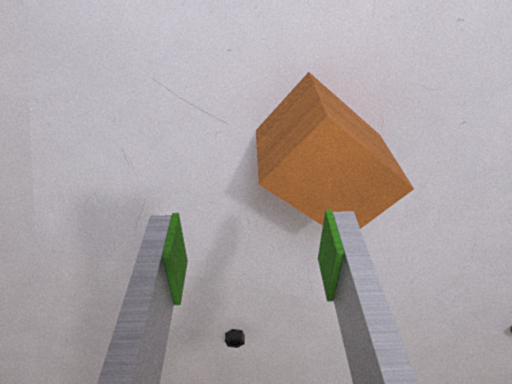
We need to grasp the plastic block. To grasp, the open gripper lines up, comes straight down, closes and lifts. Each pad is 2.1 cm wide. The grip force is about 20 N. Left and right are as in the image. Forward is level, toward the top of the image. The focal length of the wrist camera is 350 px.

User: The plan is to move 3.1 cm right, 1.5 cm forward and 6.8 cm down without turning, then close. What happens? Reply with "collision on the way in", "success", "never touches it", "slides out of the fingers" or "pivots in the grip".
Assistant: slides out of the fingers

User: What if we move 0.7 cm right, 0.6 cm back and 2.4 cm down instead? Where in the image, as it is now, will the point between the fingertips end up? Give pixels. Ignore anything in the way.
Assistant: (270, 201)

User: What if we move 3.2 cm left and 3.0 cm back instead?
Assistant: (164, 296)

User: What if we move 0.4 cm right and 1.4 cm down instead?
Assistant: (262, 207)

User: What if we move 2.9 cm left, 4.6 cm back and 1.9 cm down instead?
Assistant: (185, 281)
